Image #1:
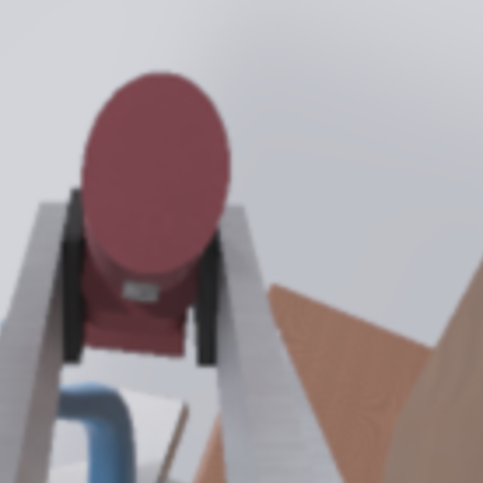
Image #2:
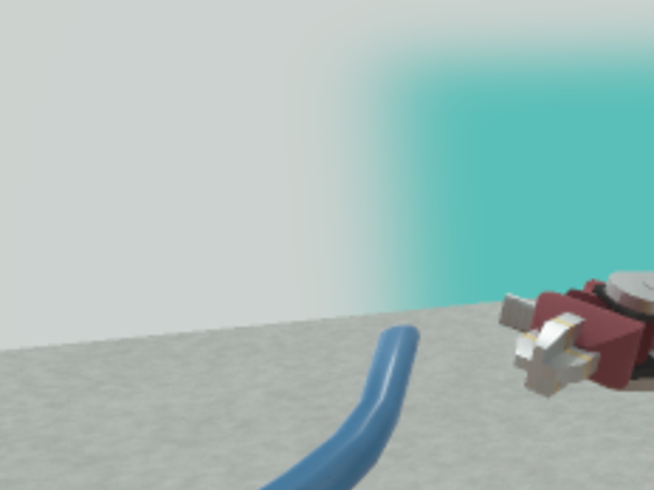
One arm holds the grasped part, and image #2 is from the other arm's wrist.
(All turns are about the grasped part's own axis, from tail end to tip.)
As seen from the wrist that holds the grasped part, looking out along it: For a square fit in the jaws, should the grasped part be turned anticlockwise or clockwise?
Anticlockwise
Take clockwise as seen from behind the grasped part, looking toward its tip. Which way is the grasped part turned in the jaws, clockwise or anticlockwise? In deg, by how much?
5° clockwise
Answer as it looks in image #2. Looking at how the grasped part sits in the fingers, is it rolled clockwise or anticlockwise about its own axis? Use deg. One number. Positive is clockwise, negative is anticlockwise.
-5
